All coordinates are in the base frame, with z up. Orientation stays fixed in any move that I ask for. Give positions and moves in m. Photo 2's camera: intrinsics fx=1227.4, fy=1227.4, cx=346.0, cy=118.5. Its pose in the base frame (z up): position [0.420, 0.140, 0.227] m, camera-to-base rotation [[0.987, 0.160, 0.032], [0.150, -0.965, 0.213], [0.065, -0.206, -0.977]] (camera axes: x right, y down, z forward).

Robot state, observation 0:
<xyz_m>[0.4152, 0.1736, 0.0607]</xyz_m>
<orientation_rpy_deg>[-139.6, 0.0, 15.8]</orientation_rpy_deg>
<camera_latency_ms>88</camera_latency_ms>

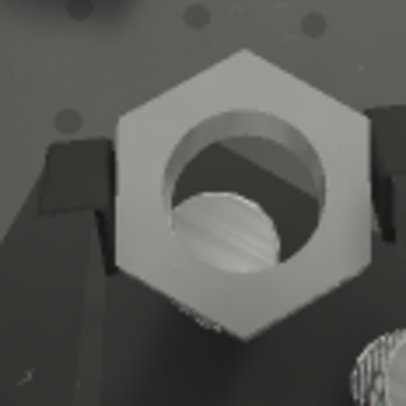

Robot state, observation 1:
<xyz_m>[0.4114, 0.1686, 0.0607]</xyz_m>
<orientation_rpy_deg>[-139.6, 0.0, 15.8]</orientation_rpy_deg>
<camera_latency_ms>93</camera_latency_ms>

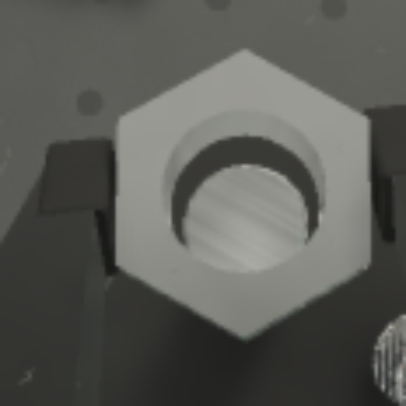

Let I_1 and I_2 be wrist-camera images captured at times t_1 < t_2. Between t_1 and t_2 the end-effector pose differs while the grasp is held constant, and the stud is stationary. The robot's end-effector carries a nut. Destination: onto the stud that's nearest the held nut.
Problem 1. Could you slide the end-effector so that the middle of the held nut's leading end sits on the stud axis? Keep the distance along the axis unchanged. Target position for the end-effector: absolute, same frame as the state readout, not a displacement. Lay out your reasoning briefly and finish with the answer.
Now at [0.4114, 0.1686, 0.0607]
Move by [-0.0002, -0.0001, 0.0000]
x: 0.4114 - 0.0002 = 0.4112
y: 0.1686 - 0.0001 = 0.1685
z: 0.0607 + 0.0000 = 0.0607
Final answer: [0.4112, 0.1685, 0.0607]
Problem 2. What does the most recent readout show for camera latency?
93 ms
